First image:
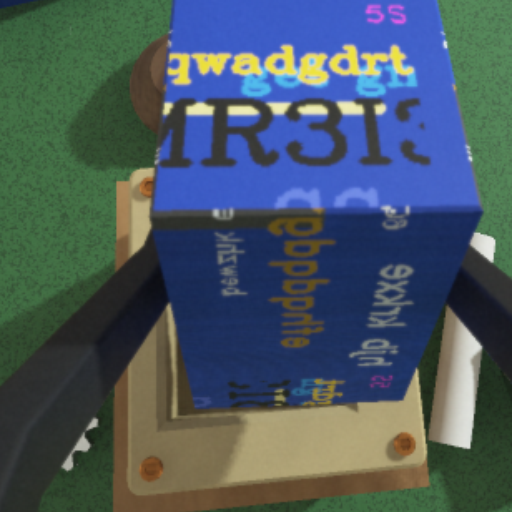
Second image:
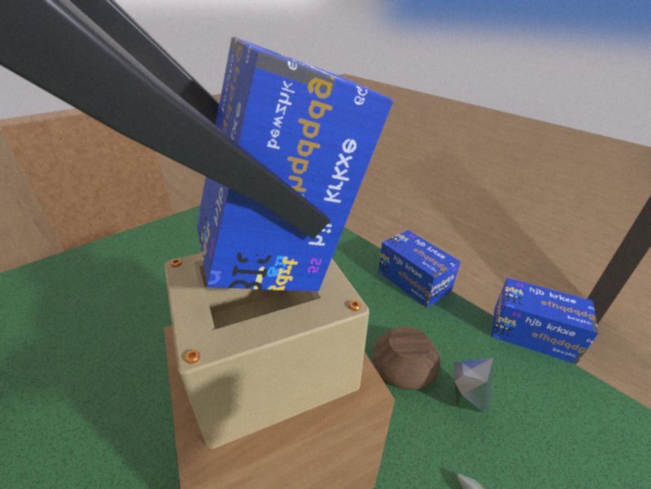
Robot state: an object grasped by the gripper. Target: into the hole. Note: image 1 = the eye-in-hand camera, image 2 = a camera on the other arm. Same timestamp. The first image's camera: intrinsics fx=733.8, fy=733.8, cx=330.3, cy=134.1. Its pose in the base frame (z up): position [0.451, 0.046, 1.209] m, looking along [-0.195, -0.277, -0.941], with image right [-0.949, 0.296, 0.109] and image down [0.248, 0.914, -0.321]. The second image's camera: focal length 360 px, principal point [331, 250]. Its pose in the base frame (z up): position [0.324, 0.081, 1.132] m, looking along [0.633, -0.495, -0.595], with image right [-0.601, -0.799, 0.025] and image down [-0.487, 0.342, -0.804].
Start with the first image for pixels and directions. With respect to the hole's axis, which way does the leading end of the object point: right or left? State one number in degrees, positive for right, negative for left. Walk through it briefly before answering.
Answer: Leading end at [297, 309]
50 mm back along its center line: [305, 183]
If it were straight, that would be at [317, 279]
The difference has a component of 11.3 px left
At about 6.02 px/mm, that's 11.3 / 6.02 = 1.9 mm
Its top leans asin(1.9 / 50) = 2° that way, so its leading end points right
Final answer: 2
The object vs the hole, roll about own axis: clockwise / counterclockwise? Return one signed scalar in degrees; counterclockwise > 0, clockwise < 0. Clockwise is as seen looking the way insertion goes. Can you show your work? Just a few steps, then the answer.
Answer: Across its leading end, its midline runs from [203, 312] to [388, 306]
Matched to the hole, that would run from [203, 316] to [387, 302]
So it's rolled about 3° clockwise
Final answer: -3
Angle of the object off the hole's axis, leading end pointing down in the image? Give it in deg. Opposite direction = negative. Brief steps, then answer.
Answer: Leading end at [297, 309]
50 mm back along its center line: [305, 183]
If it were straight, that would be at [317, 279]
The difference has a component of 99.4 px up in the image
At about 5.97 px/mm, that's 99.4 / 5.97 = 16.6 mm
Its top leans asin(16.6 / 50) = 19° that way, so its leading end points down in the image
Final answer: 19
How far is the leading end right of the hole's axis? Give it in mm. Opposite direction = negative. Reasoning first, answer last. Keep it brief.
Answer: Leading end at [297, 309], hole at [254, 319]
Gap along the axis ≈ 18.7 mm
Pushed straight in, it lands at [292, 316]
Its miss has a component of 37.5 px right
Scale that way ≈ 4.05 px/mm
Offset = 37.5 / 4.05 = 9.3 mm
Final answer: 9.3
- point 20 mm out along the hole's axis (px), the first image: [255, 311]
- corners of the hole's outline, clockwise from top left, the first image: [163, 237], [334, 227], [349, 405], [165, 421]
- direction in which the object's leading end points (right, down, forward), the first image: [-0.07, 0.62, 0.78]
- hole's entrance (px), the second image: [254, 278]
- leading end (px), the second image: [255, 258]
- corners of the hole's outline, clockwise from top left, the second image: [198, 263], [284, 243], [315, 296], [214, 326]
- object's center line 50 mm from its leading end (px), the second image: [287, 140]
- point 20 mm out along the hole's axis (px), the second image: [249, 243]
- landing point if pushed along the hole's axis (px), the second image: [259, 291]
